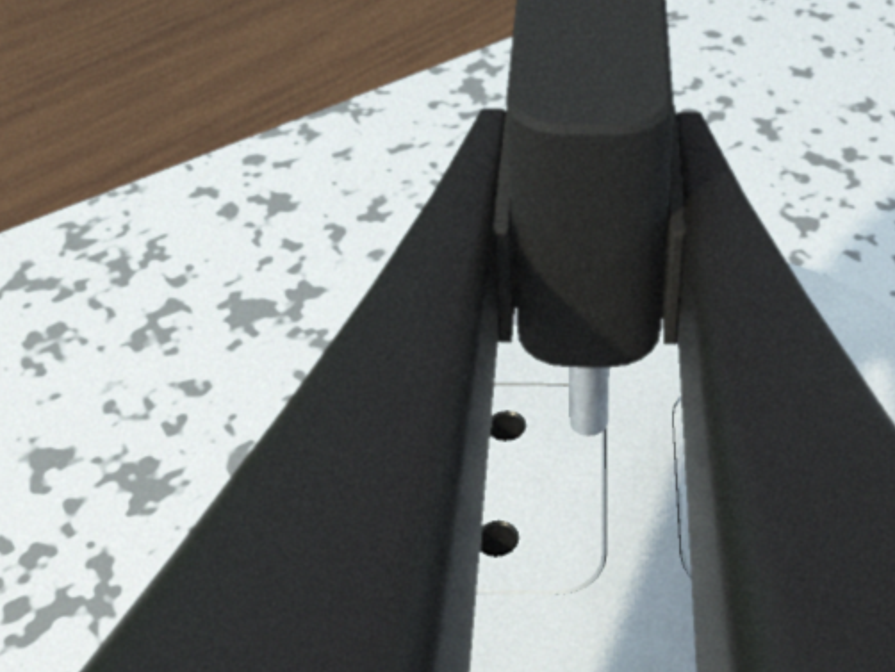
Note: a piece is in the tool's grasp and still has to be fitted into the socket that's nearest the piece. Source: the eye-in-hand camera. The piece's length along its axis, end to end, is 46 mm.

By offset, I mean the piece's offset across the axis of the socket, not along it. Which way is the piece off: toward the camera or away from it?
Toward the camera, 6.0 mm.
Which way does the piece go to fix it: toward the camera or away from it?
Away from the camera, 6.0 mm.
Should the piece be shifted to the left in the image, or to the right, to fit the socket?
It should be shifted to the left.
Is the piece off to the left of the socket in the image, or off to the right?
It's off to the right.
